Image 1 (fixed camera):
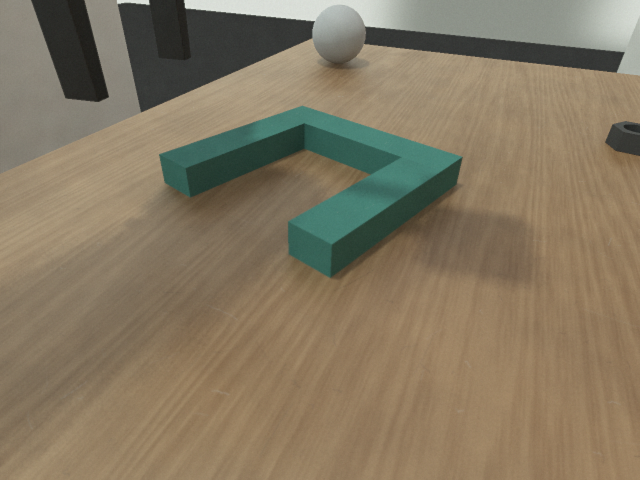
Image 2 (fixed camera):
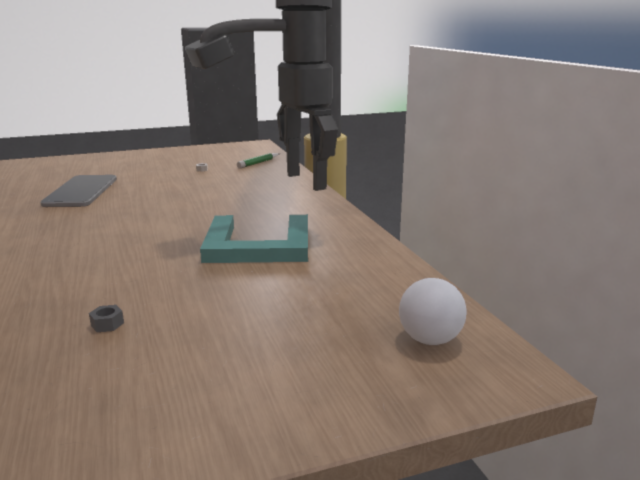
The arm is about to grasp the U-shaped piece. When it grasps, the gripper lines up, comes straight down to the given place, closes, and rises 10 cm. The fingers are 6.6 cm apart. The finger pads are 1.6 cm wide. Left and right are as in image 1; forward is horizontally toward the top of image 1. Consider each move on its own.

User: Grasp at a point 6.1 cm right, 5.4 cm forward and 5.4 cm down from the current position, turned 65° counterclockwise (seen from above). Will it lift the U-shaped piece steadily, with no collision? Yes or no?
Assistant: Yes

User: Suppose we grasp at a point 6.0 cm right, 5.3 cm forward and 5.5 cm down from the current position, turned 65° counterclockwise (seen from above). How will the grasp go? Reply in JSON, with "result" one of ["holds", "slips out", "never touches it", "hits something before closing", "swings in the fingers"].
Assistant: {"result": "holds"}

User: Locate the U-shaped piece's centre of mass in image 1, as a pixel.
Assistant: (325, 163)

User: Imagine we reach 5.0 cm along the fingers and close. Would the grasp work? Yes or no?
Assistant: No

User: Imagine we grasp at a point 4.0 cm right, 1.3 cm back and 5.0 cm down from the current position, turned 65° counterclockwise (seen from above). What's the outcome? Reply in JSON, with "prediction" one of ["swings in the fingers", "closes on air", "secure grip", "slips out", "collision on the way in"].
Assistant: {"prediction": "collision on the way in"}

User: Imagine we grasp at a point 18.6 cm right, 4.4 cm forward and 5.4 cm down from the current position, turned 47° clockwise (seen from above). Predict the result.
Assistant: A finger hits the U-shaped piece on the way in.

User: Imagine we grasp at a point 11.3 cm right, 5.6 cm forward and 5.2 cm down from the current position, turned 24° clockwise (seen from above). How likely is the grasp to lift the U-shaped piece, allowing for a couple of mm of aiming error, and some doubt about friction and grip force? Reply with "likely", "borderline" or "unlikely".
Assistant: borderline

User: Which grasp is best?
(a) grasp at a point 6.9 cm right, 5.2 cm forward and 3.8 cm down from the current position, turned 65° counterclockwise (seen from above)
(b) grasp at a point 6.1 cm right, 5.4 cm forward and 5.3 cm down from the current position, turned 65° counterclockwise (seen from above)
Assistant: (b)

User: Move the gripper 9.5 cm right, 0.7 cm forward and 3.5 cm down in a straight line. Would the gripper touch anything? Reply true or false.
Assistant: false

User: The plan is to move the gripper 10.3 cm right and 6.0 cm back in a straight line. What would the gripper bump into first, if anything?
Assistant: Nothing

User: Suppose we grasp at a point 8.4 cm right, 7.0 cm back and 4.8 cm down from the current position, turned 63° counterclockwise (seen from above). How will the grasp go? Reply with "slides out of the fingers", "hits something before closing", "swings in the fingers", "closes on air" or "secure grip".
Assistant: secure grip

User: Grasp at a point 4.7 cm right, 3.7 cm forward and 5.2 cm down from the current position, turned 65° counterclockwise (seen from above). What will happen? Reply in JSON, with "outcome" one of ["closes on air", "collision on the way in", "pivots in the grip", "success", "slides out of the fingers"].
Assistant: {"outcome": "success"}
